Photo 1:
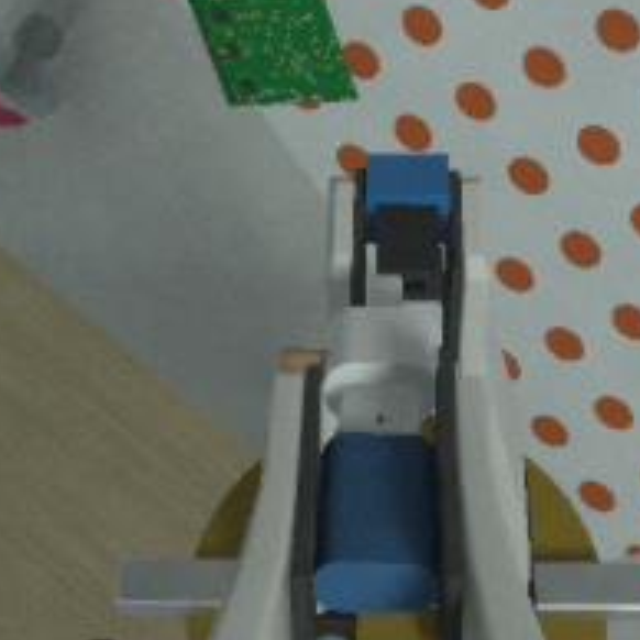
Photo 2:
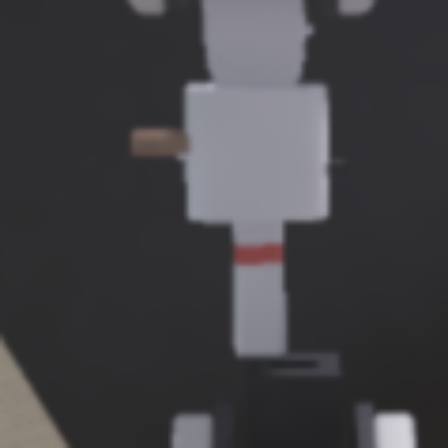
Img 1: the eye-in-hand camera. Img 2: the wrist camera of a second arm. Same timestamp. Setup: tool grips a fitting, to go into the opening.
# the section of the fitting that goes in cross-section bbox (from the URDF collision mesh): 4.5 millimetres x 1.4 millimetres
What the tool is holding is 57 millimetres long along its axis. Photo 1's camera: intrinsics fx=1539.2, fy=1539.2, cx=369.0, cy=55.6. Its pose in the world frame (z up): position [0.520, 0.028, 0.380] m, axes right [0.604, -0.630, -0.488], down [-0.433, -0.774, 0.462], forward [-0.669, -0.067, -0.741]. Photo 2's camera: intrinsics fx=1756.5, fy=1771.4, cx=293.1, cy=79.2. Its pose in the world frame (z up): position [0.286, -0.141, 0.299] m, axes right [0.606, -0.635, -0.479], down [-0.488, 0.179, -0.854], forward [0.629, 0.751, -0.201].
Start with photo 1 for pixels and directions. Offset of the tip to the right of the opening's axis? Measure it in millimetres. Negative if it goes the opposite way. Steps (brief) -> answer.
Tip at (384, 279), opening at (408, 286)
Gap along the axis ≈ 0.5 mm
Pushed straight in, it lands at (384, 276)
Its miss has a component of 24.1 px to the left
Scale that way ≈ 7.7 px/mm
Offset = 24.1 / 7.7 = 3.1 mm
Answer: -3.1
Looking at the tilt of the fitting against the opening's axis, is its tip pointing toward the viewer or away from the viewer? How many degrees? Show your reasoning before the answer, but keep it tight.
Tip at (384, 279)
50 mm back along its center line: (376, 540)
If it were straight, that would be at (383, 597)
The difference has a component of 52.6 px toward the viewer
At about 6.73 px/mm, that's 52.6 / 6.73 = 7.8 mm
Its back end leans asin(7.8 / 50) = 9° that way, so its tip points away from the viewer
Answer: away, 9°
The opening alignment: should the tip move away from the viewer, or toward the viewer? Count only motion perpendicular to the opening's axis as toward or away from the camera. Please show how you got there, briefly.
Photo 1: tip at (384, 279), opening at (408, 286)
Photo 2: tip at (260, 353), opening at (293, 364)
Let g be the gap along the axis, d the offset away from photo 1's camera, and s the offset to the right in photo 1
s ≈ -3.1 mm
In photo 1 it looks -0.9 mm out along the axis: 0.64 g + 0.76 d + 0.01 s = -0.9
In photo 2 it looks 1.1 mm out along the axis: 0.93 g - 0.37 d + 0.01 s = 1.1
Solving: g = 0.6 mm, d = -1.6 mm
Answer: away
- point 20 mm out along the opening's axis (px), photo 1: (410, 395)
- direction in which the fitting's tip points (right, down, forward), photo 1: [0.02, -0.38, 0.92]
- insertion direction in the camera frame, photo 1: [0.01, -0.52, 0.85]
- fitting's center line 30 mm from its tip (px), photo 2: (255, 33)
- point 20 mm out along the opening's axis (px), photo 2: (293, 157)
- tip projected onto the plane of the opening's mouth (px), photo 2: (260, 358)
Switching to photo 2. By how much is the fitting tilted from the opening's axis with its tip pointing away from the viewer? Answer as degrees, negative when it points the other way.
-9
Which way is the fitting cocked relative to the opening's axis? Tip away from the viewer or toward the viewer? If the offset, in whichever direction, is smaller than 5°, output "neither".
toward
